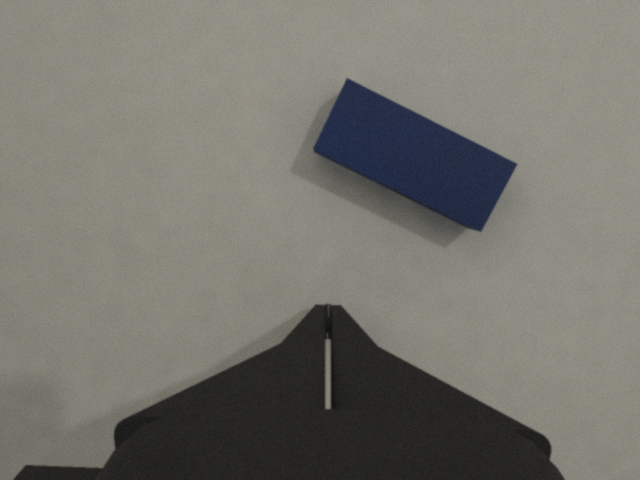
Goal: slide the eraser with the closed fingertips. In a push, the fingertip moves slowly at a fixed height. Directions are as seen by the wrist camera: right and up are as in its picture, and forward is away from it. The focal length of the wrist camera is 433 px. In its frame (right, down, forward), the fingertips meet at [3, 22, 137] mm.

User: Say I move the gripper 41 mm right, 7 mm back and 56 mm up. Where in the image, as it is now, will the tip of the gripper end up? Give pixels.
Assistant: [466, 129]

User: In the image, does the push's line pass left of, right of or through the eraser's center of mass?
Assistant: Right of it

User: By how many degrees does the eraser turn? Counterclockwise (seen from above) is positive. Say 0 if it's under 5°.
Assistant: 49

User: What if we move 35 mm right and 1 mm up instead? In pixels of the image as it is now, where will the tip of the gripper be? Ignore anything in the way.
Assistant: [438, 306]

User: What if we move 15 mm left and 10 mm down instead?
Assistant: [281, 342]

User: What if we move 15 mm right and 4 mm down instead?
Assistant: [375, 324]
